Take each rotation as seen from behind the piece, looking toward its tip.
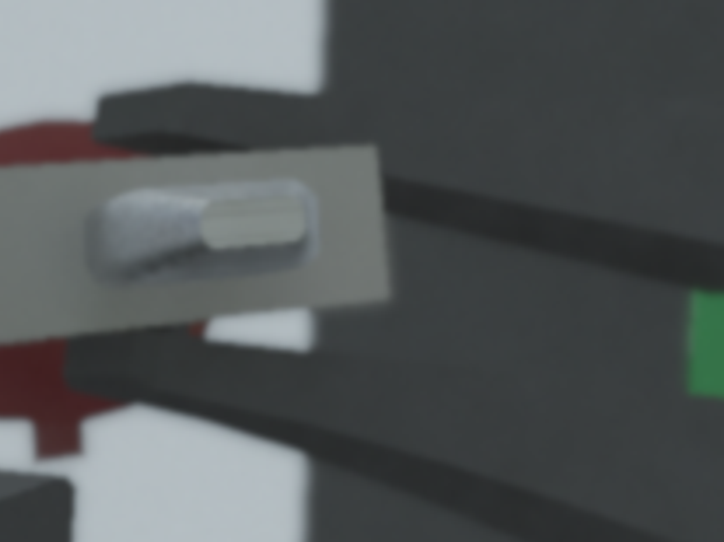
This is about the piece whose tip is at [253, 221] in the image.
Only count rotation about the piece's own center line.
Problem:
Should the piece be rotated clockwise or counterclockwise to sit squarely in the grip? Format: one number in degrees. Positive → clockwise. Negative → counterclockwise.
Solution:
-11
